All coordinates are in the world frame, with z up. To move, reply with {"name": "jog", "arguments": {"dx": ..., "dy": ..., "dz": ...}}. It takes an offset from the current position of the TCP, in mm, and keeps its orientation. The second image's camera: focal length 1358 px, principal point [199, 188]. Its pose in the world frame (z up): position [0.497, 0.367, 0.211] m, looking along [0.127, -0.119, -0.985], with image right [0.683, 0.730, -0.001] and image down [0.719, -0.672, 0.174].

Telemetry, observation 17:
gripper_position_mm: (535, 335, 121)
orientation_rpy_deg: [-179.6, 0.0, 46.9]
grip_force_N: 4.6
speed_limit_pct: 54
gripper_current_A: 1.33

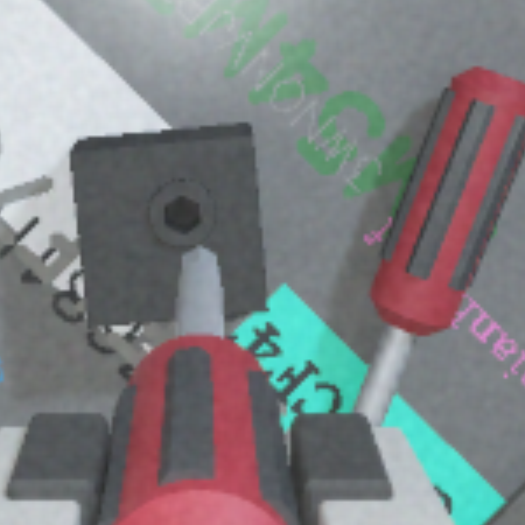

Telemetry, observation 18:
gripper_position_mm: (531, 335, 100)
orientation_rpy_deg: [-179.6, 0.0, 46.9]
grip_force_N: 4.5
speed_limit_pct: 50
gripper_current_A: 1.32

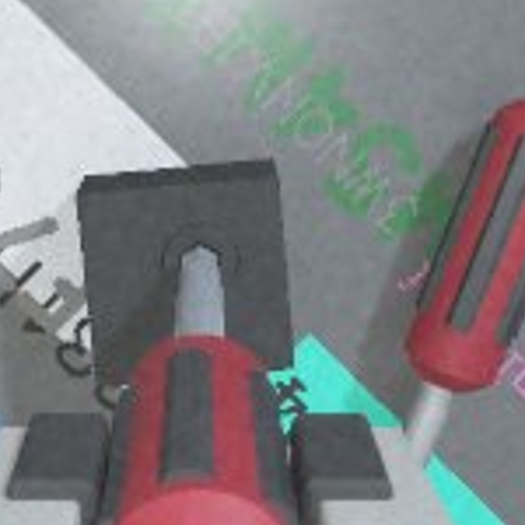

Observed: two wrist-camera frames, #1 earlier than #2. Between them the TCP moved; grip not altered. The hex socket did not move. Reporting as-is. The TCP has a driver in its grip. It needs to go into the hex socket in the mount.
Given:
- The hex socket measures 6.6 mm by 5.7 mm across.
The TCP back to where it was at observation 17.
{"name": "jog", "arguments": {"dx": 4, "dy": 0, "dz": 21}}

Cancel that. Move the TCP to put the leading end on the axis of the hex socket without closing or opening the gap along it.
{"name": "jog", "arguments": {"dx": 0, "dy": 0, "dz": 0}}
